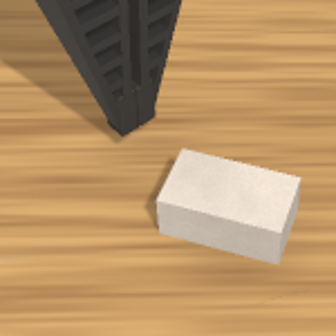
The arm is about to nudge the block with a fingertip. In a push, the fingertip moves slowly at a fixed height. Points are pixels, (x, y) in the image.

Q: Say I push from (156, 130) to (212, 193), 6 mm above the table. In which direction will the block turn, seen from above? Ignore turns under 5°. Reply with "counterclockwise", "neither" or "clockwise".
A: counterclockwise
